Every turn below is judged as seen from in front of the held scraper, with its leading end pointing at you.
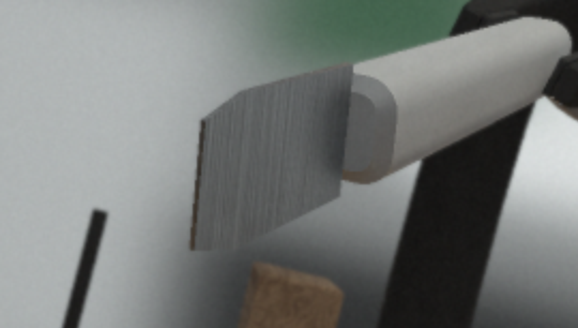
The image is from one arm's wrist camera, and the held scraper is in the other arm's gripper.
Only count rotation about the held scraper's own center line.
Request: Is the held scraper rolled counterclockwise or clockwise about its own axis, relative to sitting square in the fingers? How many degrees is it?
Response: 20 deg counterclockwise
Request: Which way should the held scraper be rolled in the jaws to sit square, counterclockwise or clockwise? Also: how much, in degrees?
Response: 20 deg clockwise
